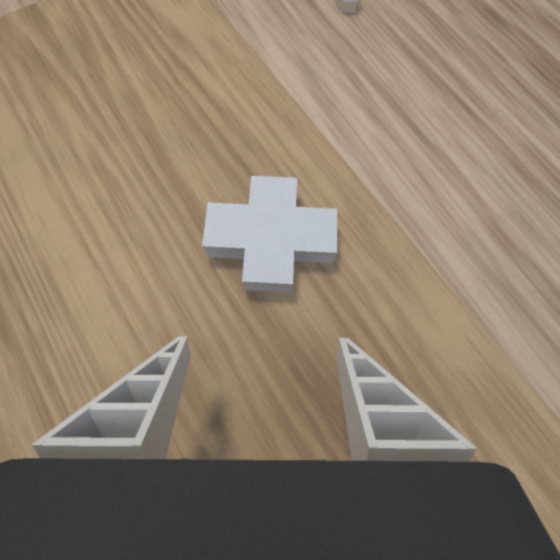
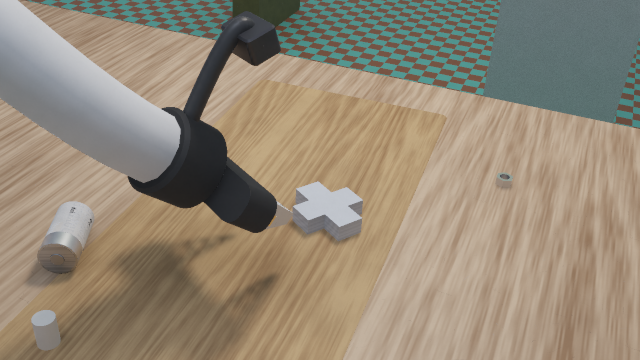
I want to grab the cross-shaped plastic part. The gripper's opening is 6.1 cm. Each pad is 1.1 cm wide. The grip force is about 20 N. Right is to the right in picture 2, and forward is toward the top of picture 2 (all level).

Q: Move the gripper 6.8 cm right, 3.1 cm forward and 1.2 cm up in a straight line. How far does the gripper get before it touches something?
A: All the way
